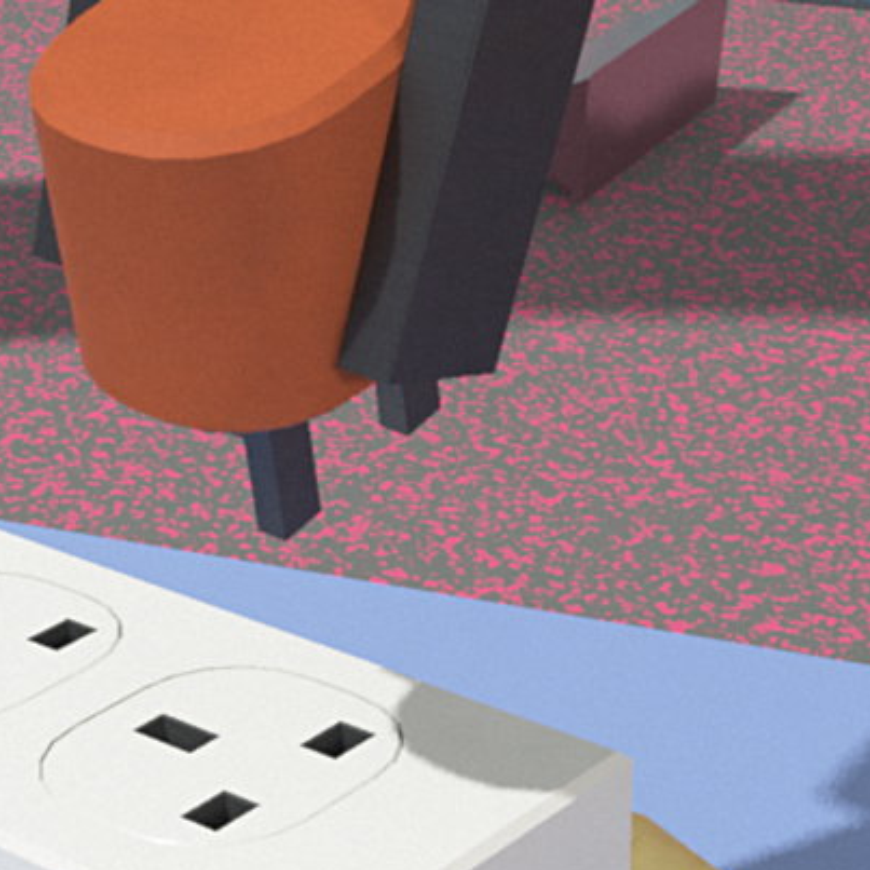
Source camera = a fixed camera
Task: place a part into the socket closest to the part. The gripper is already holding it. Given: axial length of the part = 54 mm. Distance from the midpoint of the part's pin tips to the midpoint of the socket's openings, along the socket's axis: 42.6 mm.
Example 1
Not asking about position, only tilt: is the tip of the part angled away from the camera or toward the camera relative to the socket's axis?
Away

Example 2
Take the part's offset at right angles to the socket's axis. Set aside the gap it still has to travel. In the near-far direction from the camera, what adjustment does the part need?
Move it farther from the camera.

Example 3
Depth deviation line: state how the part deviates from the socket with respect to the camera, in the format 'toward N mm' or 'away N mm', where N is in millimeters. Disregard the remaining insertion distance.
toward 5.0 mm

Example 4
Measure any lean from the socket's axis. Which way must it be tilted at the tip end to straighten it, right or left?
left

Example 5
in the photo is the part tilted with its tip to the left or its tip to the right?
right

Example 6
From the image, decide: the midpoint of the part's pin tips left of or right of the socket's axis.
Right

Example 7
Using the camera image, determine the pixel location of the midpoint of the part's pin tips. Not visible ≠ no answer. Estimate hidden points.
(286,446)

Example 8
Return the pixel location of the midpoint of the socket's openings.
(221,751)

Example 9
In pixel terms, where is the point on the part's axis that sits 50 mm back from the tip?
(229,64)

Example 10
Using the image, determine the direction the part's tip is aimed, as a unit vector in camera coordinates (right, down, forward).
[0.17, 0.75, 0.64]

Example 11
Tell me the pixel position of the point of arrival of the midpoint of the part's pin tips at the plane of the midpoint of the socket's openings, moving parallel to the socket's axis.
(296,768)
